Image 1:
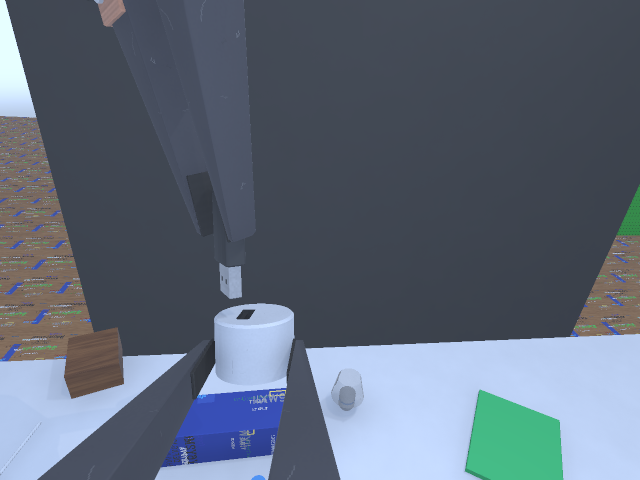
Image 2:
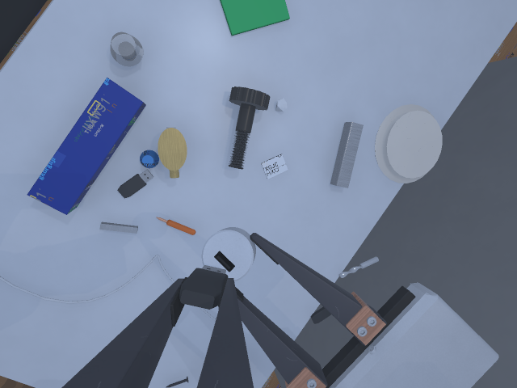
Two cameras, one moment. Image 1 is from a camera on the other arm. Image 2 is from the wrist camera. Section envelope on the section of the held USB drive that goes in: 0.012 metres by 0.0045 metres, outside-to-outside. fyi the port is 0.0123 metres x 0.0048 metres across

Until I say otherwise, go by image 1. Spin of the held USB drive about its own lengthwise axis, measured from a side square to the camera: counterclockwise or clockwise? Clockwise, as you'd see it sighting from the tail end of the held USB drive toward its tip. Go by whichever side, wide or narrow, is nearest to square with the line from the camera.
Counterclockwise

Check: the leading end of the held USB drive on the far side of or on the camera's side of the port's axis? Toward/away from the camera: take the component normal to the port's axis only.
Far side

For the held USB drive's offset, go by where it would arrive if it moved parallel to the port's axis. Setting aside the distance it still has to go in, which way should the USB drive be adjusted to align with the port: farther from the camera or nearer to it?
Nearer

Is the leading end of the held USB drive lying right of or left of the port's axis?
Left

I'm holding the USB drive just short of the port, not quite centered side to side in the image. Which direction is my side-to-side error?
Leftward.

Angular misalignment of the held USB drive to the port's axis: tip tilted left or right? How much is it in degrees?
0.7° right

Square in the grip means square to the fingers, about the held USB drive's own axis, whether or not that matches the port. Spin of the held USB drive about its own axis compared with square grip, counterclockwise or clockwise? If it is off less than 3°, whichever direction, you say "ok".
Clockwise

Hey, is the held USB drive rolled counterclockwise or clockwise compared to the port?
Counterclockwise
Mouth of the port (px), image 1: [246, 314]
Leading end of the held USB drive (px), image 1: [230, 294]
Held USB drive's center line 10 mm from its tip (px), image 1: [229, 267]
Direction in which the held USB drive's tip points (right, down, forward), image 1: [0.00, 0.99, 0.15]
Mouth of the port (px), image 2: [224, 261]
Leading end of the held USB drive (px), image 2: [214, 271]
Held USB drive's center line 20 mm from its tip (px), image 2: [207, 282]
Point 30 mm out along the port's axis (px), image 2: [213, 274]
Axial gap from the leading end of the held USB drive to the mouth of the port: 0.75 cm
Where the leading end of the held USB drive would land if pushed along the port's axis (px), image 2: [217, 268]
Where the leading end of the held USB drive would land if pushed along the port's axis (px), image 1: [231, 313]

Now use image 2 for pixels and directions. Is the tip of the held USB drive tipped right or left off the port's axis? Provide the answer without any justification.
Left

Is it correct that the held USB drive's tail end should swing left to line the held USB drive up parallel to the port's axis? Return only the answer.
Yes
